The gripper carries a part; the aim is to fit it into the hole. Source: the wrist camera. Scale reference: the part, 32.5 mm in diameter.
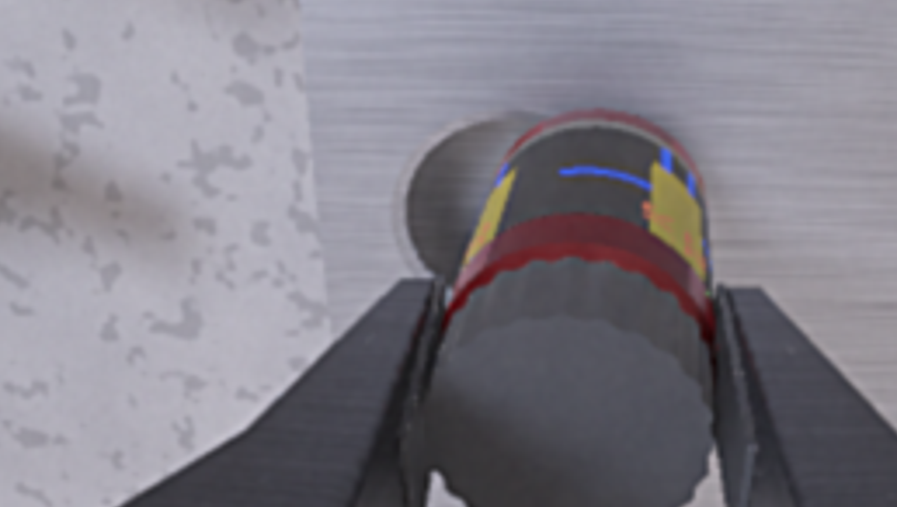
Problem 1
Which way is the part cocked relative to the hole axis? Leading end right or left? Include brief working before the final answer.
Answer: Leading end at (599, 204)
50 mm back along its center line: (572, 394)
If it were straight, that would be at (600, 404)
The difference has a component of 28.9 px left
At about 9.03 px/mm, that's 28.9 / 9.03 = 3.2 mm
Its back end leans asin(3.2 / 50) = 4° that way, so its leading end points right
Final answer: right
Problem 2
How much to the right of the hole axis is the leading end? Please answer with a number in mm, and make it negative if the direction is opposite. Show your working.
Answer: Leading end at (599, 204), hole at (510, 222)
Gap along the axis ≈ 2.4 mm
Pushed straight in, it lands at (599, 197)
Its miss has a component of 86.9 px right
Scale that way ≈ 6.45 px/mm
Offset = 86.9 / 6.45 = 13.5 mm
Final answer: 13.5
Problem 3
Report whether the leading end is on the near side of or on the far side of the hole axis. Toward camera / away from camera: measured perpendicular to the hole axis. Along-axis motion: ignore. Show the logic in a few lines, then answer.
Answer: Leading end at (599, 204), hole at (510, 222)
Gap along the axis ≈ 2.4 mm
Pushed straight in, it lands at (599, 197)
Its miss has a component of 32.1 px to the near side
Scale that way ≈ 5.76 px/mm
Offset = 32.1 / 5.76 = 5.6 mm
Final answer: near side
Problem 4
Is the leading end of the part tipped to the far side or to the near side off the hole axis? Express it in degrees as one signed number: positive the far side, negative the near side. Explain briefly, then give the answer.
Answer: If it were straight, the part would be seen about 26° from end-on
It's seen about 25° from end-on
Its back end leans 26 - 25 = 1° to the near side, so its leading end points to the far side
Final answer: 1
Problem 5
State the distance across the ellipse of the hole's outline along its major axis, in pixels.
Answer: 216 px
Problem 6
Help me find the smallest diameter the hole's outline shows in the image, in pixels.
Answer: 191 px
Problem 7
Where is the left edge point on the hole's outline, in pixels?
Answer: (403, 213)
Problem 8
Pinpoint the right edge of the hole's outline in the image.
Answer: (618, 231)
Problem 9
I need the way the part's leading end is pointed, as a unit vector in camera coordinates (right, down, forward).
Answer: [0.01, -0.40, 0.92]
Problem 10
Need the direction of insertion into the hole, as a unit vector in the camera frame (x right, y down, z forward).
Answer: [-0.05, -0.43, 0.90]
